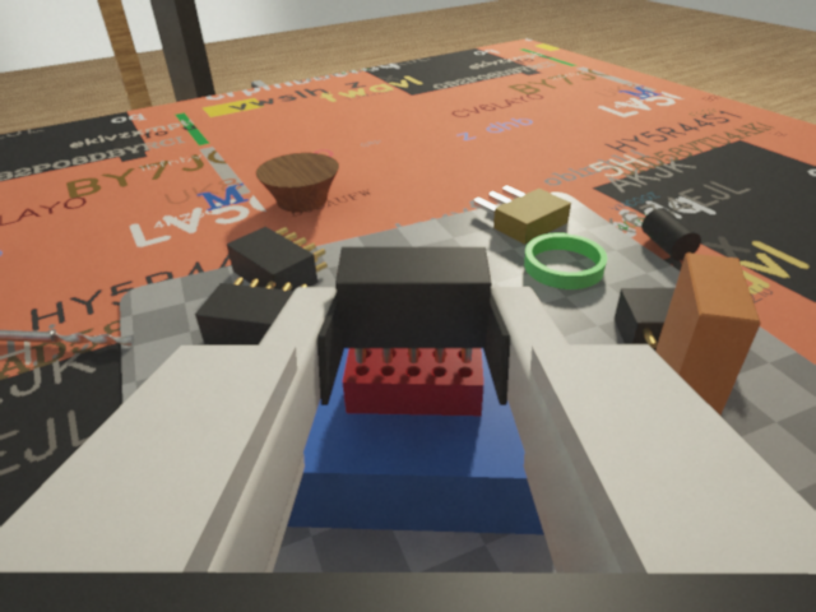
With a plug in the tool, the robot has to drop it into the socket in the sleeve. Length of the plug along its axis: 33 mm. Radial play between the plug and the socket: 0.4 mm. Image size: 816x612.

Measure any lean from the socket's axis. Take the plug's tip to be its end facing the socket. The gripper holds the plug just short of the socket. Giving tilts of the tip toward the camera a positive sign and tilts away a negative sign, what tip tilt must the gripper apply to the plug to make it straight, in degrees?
+3°

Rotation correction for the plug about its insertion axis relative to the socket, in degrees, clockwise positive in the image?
+2
